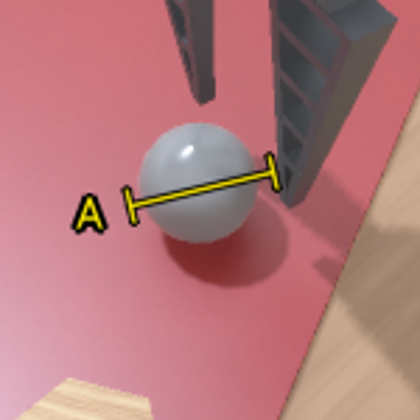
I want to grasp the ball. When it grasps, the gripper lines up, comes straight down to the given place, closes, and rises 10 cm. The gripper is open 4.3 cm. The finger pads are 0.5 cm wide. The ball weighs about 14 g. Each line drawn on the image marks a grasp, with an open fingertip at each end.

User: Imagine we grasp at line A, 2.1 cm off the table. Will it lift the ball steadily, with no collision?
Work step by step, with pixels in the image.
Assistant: Open fingertips: [130, 206] and [273, 172]
Way in: clear.
The fingers overlap it by 1.4 cm from their tips.
Width at the pads: 3.3 cm
Once gripped, the pads press on it about 15° from head-on.
Weight: about 14 g
Center of mass: [198, 182], 0.6 cm horizontally from the middle of where it's gripped
The pads can hold that.
Answer: Yes.
